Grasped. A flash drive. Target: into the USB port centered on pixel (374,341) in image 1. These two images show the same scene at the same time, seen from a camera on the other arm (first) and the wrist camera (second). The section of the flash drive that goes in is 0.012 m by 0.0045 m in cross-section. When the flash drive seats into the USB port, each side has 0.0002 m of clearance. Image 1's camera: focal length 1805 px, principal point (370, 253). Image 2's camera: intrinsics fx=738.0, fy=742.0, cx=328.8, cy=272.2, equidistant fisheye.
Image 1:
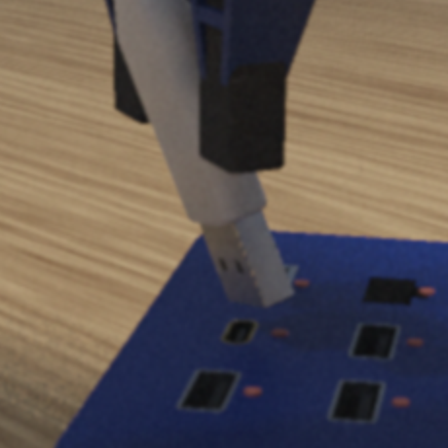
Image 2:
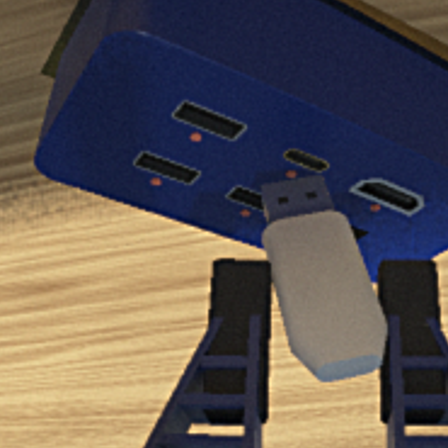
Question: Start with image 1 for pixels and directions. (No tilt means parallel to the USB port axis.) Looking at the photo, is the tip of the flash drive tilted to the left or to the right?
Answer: To the right.

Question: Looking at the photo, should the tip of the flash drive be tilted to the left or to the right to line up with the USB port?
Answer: To the left.

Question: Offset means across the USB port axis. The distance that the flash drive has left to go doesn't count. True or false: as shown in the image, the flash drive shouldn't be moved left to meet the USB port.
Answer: True

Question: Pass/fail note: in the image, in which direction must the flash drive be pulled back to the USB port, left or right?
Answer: Right

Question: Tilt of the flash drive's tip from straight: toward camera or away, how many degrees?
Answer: Toward, 4°
